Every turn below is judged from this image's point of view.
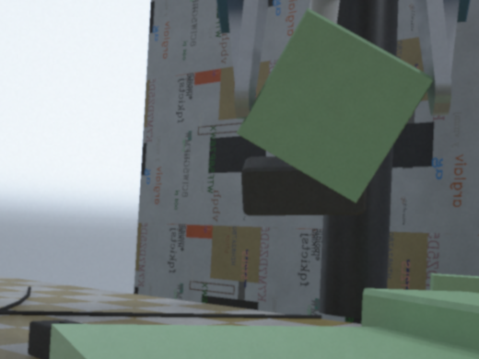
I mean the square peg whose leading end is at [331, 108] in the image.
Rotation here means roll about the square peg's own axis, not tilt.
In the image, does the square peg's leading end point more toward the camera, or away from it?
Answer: Toward
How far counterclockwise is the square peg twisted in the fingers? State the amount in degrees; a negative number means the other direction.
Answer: -30.7
